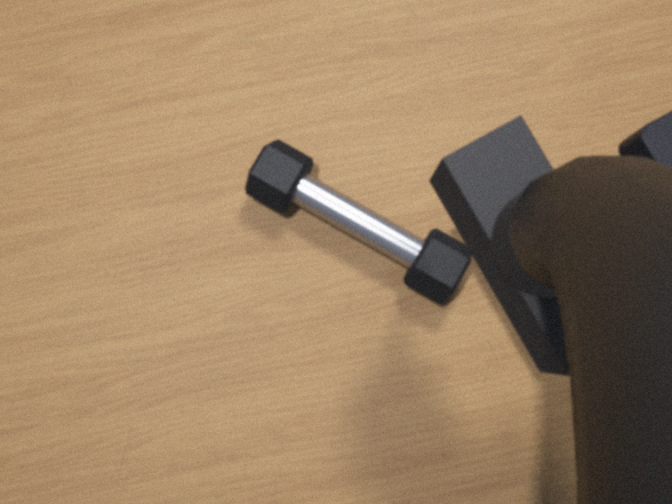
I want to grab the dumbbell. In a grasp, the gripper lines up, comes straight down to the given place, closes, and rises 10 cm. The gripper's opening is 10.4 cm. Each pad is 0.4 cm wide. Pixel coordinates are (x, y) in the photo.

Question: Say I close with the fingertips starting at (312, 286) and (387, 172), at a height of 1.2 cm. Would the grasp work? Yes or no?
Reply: Yes
